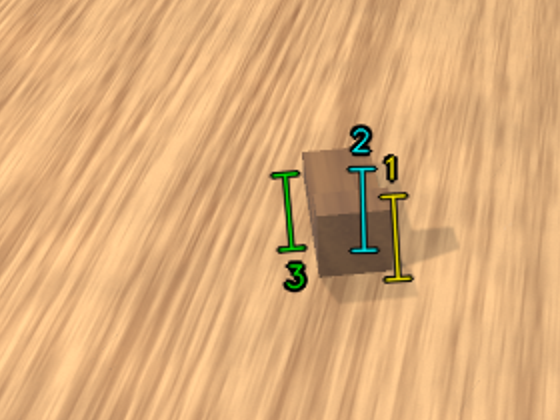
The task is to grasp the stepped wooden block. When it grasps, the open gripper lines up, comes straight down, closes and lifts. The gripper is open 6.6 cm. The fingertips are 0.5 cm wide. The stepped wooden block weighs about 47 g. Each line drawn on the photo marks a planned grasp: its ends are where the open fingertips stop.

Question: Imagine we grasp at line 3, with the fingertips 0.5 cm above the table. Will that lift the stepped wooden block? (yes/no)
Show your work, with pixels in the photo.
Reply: Open fingertips: (285, 174) and (291, 248)
Way in: clear.
Between the pads: nothing. They close 0.8 cm to the side of it.
Answer: no
